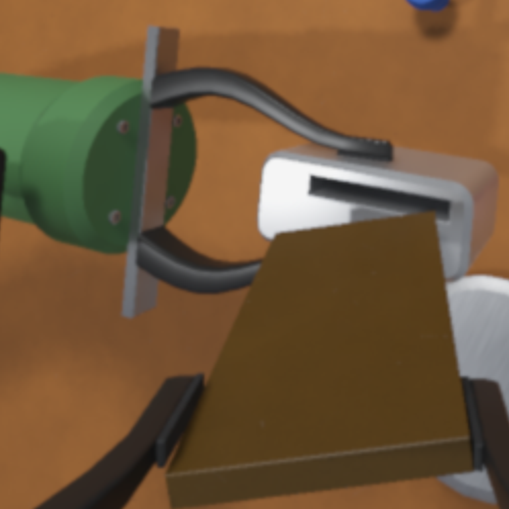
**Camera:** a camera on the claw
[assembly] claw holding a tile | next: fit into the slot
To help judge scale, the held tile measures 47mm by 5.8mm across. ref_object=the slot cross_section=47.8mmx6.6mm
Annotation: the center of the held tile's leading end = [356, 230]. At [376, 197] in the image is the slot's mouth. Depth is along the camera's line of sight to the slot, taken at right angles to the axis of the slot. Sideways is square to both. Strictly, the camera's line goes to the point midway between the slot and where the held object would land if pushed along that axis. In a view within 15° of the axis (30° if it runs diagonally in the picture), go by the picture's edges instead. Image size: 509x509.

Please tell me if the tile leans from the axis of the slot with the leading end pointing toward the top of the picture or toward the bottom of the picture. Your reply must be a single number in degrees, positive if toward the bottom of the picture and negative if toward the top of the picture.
-18
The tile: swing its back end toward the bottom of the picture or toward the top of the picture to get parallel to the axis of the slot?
up
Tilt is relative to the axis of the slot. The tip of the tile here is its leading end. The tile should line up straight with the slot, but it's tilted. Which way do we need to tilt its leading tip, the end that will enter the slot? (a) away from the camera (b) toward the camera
b
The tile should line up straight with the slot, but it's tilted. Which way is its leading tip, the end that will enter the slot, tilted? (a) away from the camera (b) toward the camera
a
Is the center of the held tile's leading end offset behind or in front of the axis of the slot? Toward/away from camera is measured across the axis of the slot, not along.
behind
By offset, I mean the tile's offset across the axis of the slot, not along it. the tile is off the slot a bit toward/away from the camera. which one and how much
away, 4 mm
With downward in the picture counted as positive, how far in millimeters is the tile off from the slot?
+5 mm
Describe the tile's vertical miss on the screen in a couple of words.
Too far down
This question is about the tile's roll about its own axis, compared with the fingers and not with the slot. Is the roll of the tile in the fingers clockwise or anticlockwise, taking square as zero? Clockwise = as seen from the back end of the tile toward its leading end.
anticlockwise
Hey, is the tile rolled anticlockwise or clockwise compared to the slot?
anticlockwise
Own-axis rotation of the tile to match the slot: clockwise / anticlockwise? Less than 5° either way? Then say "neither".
clockwise
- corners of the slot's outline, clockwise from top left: [310, 174], [450, 201], [448, 222], [308, 194]
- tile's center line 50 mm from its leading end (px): [340, 331]
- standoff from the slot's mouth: 16 mm
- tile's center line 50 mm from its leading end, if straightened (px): [266, 289]
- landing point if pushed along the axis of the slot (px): [375, 218]
